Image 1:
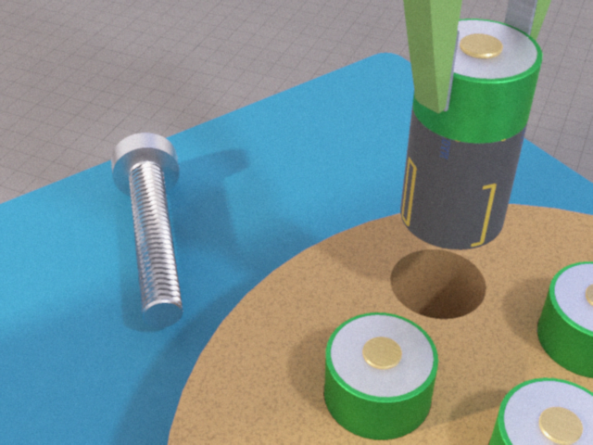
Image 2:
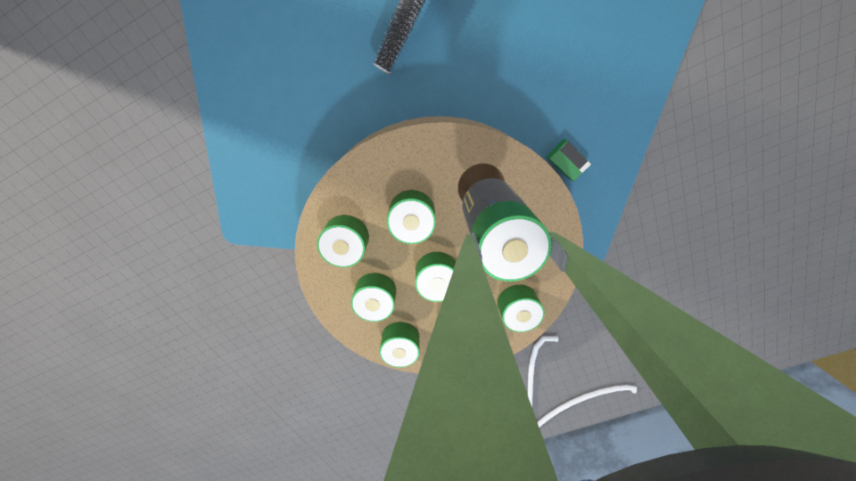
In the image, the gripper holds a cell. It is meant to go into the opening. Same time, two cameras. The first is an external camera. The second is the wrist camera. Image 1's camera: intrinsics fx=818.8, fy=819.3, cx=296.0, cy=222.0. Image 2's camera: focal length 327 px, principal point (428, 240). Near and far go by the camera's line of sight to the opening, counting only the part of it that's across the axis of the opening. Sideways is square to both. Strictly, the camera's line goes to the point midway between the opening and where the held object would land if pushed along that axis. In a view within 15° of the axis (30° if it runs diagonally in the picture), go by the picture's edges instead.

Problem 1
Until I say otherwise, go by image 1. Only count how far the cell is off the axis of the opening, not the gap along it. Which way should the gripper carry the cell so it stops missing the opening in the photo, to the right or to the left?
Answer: It should carry it to the left.
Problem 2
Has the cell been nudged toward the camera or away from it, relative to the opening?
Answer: Toward it
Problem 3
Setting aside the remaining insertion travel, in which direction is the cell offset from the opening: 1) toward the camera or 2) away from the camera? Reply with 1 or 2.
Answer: 1
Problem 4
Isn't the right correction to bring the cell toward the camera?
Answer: No
